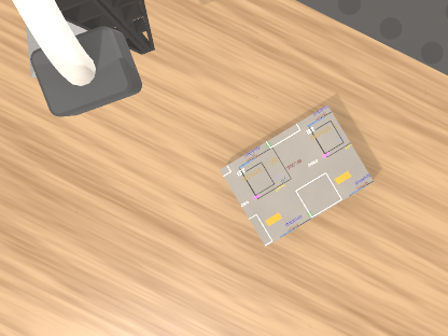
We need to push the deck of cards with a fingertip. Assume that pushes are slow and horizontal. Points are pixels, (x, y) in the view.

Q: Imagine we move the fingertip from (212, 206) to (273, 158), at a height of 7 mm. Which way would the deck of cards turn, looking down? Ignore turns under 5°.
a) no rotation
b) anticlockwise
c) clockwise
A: c
